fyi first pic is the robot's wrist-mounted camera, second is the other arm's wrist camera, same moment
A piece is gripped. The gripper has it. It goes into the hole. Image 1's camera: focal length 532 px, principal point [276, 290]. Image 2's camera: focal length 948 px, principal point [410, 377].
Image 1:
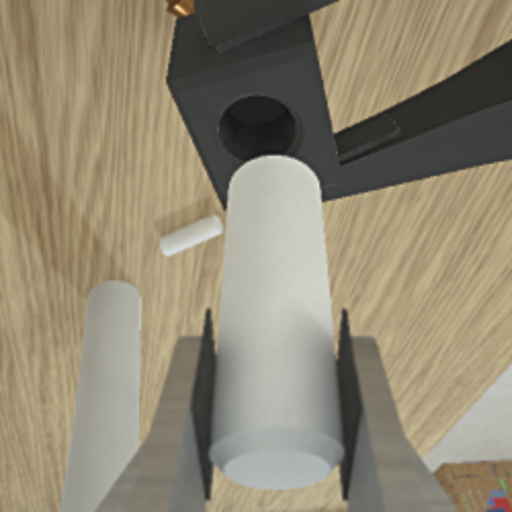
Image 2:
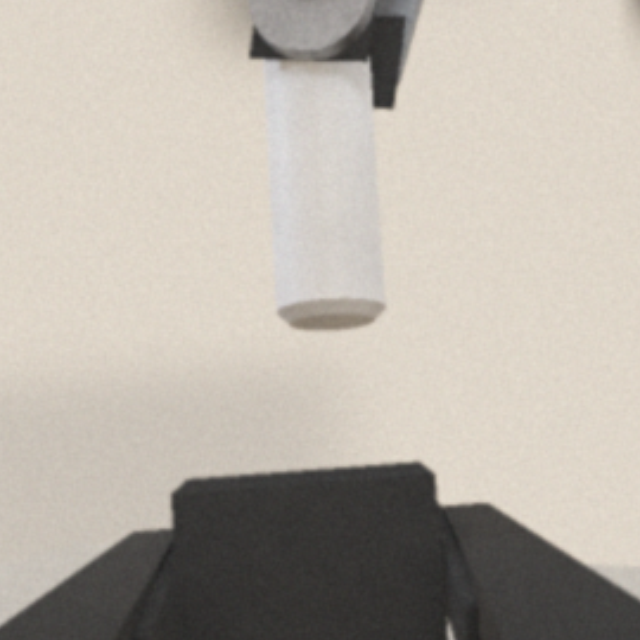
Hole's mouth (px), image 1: [257, 135]
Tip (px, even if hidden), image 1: [274, 186]
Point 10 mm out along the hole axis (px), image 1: [258, 162]
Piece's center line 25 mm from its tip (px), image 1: [275, 283]
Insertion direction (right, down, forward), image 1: [-0.04, -0.77, 0.63]
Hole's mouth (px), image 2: [323, 469]
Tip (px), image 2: [332, 322]
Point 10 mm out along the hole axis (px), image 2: [318, 408]
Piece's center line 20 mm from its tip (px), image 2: [325, 204]
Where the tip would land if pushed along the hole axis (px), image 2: [342, 467]
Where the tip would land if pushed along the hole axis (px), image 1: [270, 119]

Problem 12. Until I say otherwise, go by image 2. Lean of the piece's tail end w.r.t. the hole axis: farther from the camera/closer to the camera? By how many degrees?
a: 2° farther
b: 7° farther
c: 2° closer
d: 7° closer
a

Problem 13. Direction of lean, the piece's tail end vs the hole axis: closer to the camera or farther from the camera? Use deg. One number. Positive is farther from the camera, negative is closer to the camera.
2

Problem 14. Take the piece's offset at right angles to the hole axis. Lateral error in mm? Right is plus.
3.1 mm

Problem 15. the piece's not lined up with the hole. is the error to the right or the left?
to the right

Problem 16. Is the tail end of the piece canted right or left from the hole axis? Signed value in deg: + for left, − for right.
0

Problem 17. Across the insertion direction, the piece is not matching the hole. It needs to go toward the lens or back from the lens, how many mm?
Back from the lens, 3.9 mm.

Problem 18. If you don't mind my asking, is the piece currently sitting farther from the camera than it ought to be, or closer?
closer
